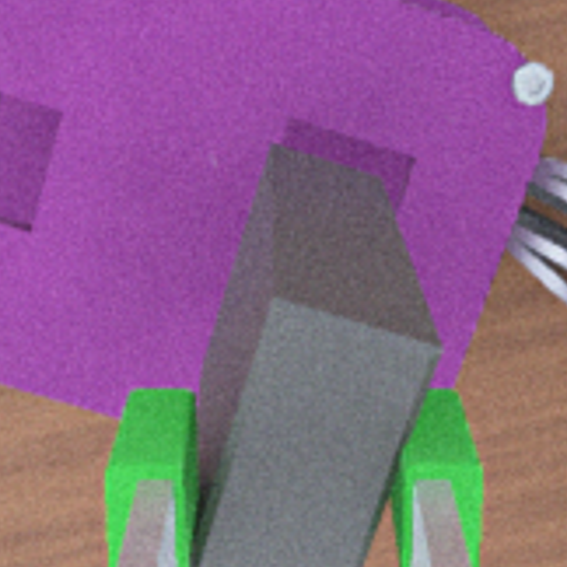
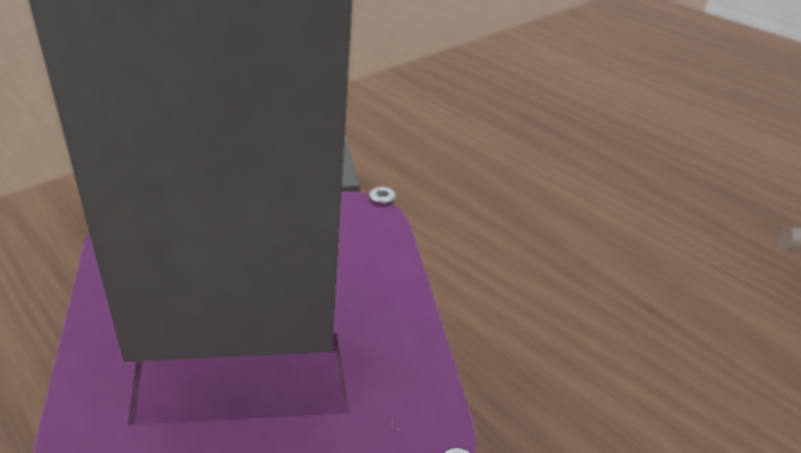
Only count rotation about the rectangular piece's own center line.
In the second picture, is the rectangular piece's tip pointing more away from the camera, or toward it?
away
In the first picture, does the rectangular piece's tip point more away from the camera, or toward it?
away
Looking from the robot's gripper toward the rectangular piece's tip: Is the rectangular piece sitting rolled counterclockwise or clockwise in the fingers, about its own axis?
clockwise
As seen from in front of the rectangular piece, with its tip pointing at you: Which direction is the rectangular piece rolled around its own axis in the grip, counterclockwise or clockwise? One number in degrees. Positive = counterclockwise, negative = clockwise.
+17.7
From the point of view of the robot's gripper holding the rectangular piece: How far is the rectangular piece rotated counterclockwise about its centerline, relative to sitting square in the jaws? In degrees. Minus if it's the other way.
-17.7
